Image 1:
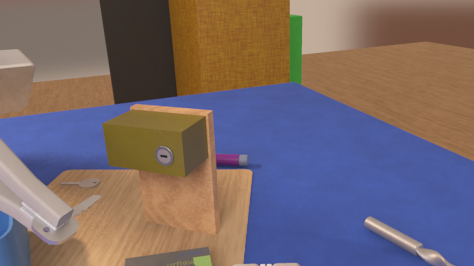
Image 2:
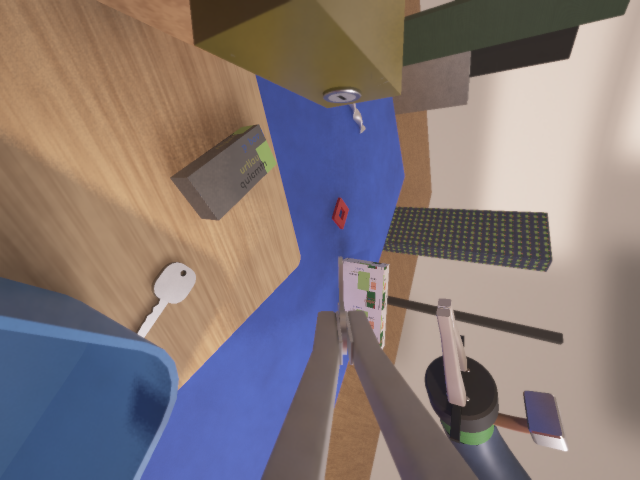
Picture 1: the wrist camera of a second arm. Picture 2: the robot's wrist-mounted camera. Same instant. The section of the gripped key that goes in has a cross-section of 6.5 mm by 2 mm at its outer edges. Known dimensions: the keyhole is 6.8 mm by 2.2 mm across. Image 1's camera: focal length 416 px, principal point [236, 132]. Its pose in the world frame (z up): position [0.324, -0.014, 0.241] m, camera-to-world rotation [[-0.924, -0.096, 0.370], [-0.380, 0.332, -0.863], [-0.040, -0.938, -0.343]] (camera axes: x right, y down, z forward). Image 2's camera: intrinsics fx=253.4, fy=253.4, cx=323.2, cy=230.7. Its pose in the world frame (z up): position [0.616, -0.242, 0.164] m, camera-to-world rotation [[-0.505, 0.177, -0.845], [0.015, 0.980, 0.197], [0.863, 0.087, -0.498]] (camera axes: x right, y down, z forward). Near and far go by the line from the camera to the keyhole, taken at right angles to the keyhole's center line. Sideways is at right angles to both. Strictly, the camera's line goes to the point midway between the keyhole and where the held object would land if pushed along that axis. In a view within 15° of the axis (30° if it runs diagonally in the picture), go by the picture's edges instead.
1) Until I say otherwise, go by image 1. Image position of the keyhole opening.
[163, 156]
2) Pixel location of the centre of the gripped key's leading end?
[99, 196]
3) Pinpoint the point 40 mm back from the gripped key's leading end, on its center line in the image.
[53, 226]
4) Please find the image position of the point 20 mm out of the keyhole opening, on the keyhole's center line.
[150, 166]
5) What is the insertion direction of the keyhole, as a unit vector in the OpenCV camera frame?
[0.38, -0.33, 0.86]
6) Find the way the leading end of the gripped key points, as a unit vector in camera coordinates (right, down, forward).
[0.39, -0.30, 0.87]
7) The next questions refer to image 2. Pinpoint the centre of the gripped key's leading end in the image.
[340, 256]
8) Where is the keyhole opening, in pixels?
[342, 97]
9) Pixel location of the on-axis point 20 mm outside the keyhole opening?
[342, 143]
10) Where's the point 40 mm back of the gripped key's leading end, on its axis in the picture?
[342, 330]
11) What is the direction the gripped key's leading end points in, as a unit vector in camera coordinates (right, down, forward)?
[-0.04, -0.98, -0.17]
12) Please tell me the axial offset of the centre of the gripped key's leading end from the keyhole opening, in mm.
74 mm
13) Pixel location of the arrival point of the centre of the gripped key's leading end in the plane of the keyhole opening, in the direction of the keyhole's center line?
[339, 95]
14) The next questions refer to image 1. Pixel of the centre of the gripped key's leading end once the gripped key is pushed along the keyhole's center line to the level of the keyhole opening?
[159, 154]
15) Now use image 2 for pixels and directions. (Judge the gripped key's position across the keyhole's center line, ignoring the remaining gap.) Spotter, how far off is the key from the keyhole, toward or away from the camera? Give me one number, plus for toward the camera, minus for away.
+4 mm
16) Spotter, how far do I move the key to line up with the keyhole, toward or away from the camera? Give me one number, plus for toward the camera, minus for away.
-4 mm
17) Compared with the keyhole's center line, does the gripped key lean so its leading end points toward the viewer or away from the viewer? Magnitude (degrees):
away, 1°
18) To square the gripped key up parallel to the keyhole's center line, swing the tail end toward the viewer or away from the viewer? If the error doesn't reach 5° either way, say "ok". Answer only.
ok
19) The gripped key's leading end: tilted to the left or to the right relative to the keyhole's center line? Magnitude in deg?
left, 1°
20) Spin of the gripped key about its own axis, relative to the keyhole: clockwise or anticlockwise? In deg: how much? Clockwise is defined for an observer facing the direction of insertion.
Unclear from this view: probably between 43° clockwise and 12° clockwise. I'd look again from closer, or from another side.
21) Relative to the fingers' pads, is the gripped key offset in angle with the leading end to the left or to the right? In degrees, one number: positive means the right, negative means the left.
-1
